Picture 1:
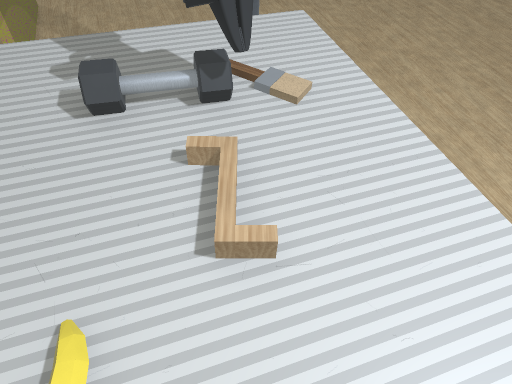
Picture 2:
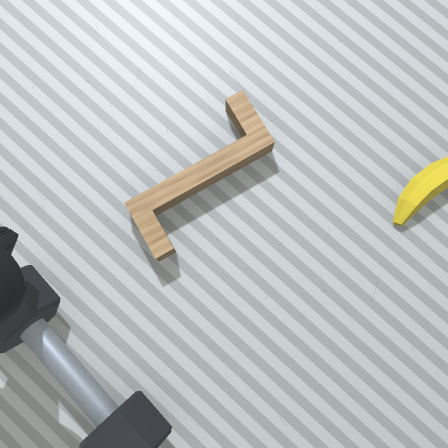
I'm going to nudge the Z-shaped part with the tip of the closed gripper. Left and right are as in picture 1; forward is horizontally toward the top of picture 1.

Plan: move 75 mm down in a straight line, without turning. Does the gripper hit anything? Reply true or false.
true
